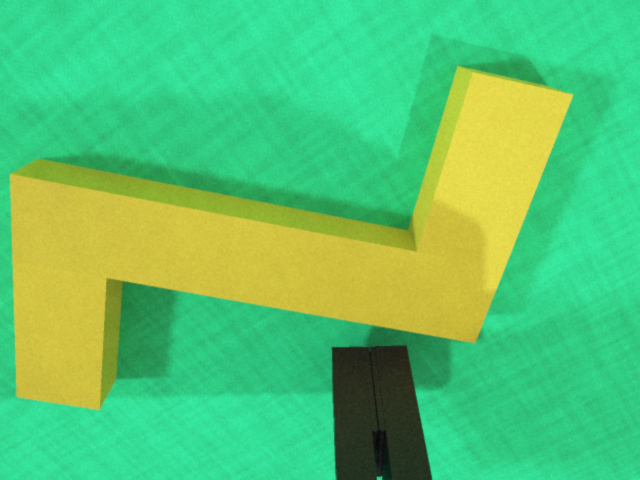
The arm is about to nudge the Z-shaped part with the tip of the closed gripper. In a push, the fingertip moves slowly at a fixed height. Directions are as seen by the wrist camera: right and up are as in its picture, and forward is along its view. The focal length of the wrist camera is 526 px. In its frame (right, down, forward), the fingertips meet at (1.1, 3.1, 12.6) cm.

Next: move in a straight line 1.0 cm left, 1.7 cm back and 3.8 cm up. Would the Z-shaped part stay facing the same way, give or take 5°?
No
